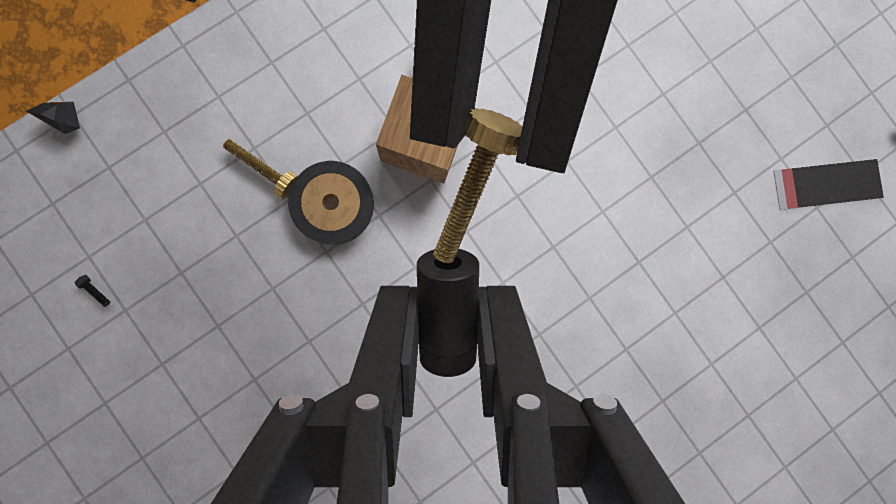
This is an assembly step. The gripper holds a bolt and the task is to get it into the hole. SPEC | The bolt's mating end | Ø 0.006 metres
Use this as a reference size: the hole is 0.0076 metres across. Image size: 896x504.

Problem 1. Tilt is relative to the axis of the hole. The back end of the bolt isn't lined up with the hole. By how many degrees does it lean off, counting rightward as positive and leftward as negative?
+19°
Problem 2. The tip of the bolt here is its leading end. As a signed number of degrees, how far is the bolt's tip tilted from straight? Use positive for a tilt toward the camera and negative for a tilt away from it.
-2°
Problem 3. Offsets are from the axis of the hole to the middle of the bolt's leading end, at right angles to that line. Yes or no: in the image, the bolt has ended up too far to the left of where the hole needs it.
Yes
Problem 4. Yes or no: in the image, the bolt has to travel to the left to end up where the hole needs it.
No
